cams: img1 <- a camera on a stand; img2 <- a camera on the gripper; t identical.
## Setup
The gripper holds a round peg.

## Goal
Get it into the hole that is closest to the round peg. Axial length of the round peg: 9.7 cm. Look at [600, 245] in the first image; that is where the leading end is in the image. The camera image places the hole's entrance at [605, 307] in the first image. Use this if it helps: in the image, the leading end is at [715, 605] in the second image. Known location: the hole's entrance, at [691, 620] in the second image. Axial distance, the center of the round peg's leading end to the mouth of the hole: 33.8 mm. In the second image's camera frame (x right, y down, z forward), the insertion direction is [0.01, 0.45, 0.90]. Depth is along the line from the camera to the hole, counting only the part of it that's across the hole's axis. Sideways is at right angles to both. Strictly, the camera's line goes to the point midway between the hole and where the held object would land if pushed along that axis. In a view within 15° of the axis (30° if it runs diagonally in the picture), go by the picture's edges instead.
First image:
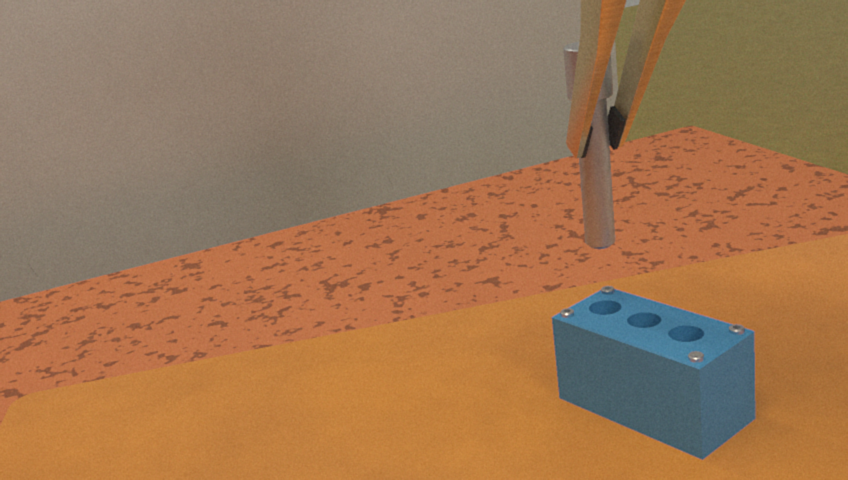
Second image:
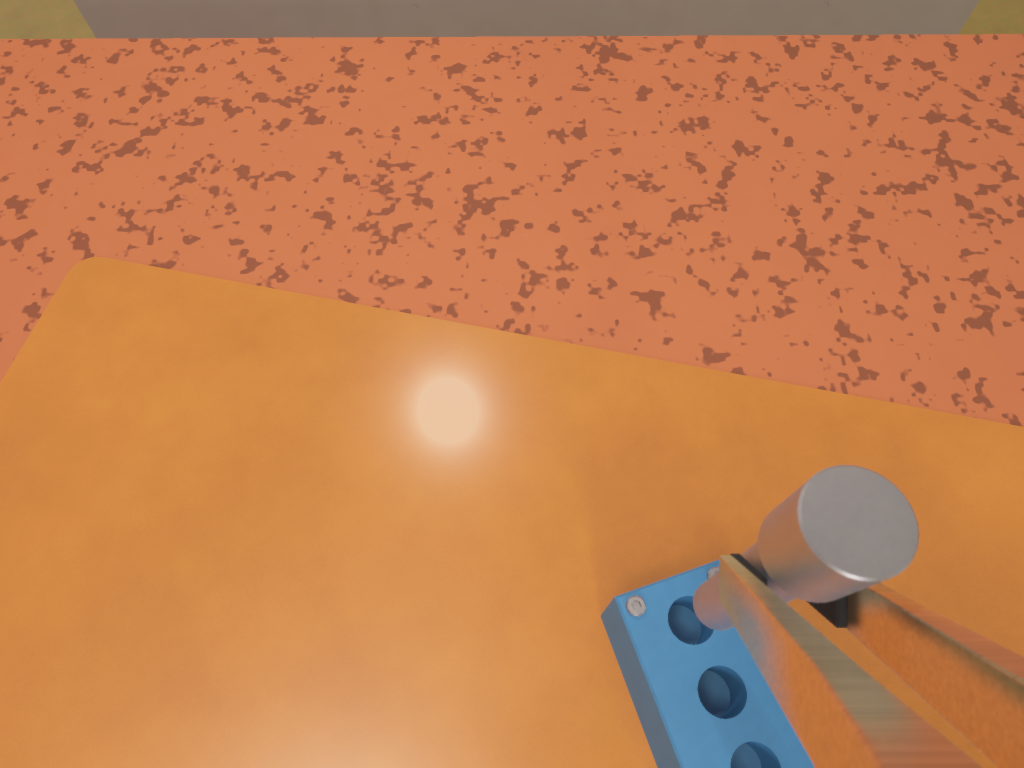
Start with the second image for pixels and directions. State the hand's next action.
It's lined up and straight, so guide it straight in.
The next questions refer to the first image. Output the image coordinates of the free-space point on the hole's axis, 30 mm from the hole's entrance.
[601, 251]
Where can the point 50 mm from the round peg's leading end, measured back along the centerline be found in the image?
[593, 145]
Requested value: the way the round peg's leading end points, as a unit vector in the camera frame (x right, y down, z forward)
[0.13, 0.92, 0.37]
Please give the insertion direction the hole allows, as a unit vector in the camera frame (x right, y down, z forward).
[0.13, 0.92, 0.36]
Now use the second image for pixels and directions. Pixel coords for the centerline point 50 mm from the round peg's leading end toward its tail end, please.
[770, 573]
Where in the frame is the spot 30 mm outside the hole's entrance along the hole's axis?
[713, 606]
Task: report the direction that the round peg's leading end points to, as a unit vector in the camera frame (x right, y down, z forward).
[0.01, 0.44, 0.90]
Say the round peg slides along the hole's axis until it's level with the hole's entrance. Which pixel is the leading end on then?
[690, 621]
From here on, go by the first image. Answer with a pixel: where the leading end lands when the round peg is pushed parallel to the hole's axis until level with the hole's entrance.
[605, 308]
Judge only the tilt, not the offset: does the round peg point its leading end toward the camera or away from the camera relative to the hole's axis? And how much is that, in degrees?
Away, 0.1°
